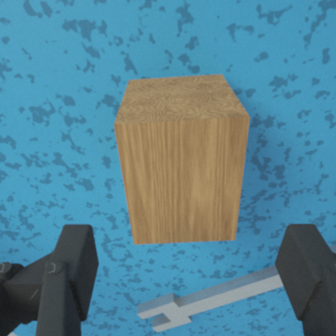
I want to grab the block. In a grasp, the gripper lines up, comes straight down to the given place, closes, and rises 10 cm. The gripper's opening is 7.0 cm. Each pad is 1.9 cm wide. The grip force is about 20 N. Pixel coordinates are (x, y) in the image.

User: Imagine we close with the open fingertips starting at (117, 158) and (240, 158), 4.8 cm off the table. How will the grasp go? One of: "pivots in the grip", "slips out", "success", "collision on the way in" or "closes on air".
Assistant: success
